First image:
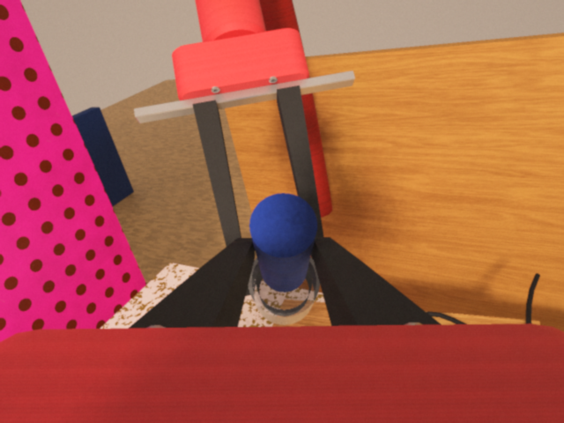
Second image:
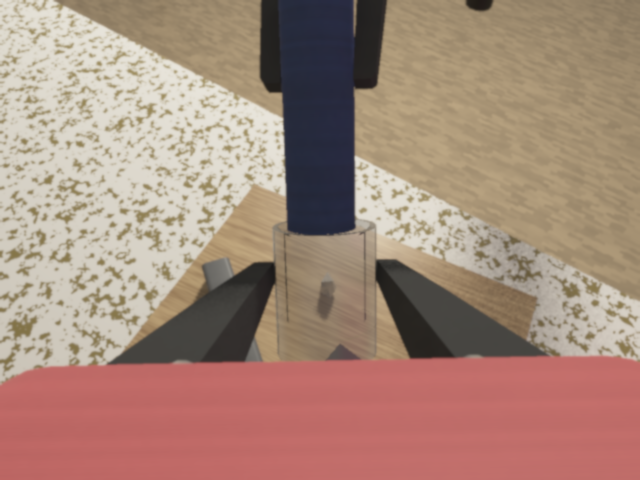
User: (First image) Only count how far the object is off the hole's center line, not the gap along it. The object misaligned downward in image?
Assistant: No
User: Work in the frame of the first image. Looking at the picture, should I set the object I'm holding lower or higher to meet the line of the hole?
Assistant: lower
